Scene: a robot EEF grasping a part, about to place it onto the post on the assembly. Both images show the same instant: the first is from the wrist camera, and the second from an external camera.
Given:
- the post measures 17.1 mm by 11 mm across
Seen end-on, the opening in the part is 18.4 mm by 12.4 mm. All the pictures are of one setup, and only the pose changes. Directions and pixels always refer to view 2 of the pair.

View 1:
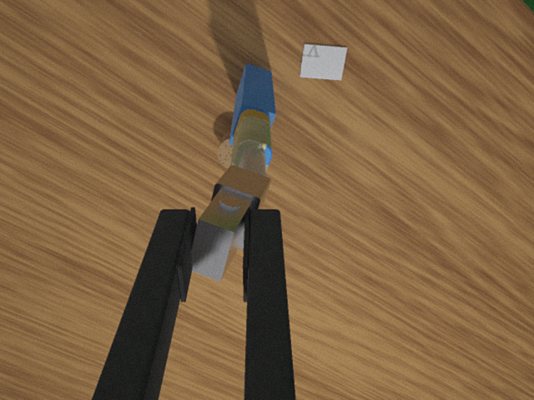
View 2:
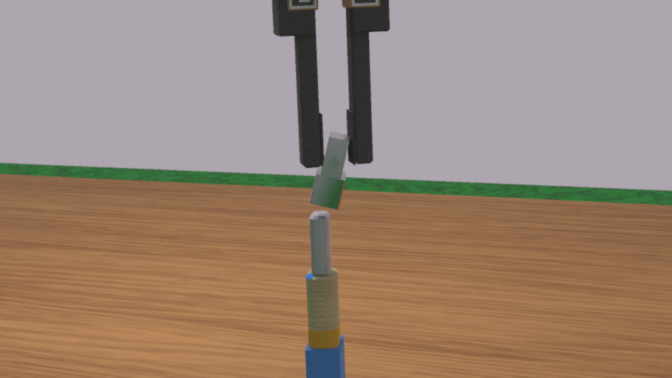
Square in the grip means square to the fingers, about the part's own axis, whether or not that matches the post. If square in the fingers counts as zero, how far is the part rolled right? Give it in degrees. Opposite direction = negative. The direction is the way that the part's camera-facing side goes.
-15

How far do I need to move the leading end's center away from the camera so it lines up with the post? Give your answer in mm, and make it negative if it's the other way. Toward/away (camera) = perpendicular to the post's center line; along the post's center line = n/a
7.3

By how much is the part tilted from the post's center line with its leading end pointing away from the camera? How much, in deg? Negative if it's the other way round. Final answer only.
2
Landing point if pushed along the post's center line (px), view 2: [325, 215]

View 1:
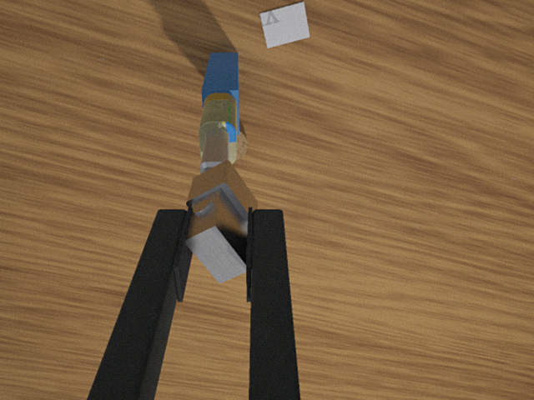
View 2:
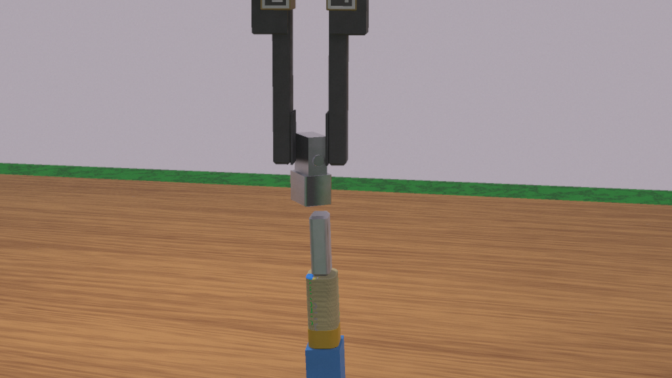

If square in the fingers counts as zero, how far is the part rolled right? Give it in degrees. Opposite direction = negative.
30

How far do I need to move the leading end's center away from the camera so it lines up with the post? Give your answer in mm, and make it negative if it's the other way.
-0.8

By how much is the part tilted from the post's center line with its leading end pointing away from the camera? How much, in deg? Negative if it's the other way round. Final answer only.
0
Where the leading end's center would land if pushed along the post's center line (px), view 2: [311, 213]

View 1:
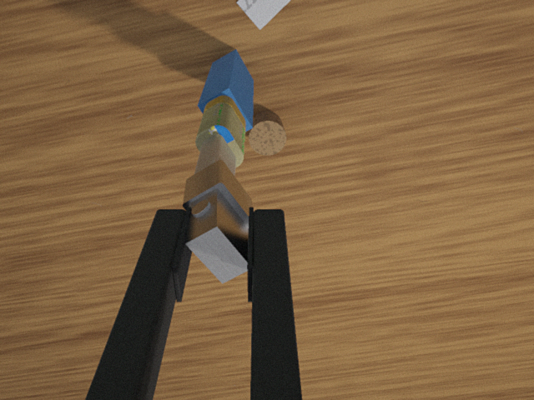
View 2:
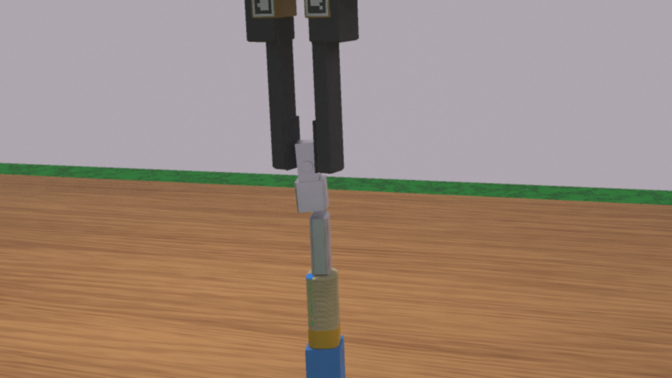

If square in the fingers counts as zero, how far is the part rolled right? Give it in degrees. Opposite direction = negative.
31

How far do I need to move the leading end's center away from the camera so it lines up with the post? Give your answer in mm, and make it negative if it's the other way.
-0.7

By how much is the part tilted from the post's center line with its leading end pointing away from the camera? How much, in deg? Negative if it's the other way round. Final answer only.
-3
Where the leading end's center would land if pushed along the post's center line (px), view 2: [313, 213]

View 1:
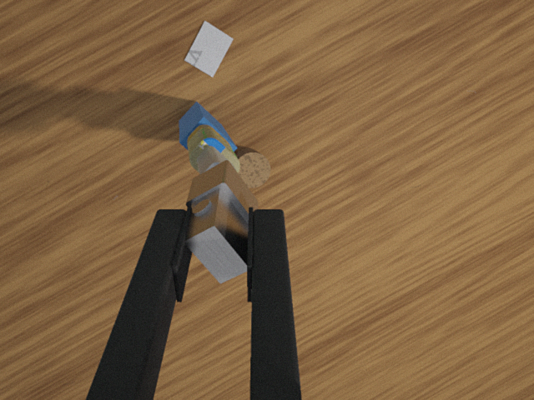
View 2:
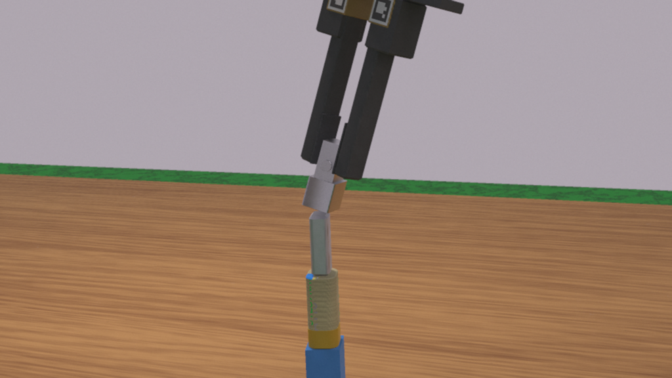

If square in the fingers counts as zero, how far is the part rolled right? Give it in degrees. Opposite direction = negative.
31

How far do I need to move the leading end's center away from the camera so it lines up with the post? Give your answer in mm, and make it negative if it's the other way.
-1.8
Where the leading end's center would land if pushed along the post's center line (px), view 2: [321, 212]
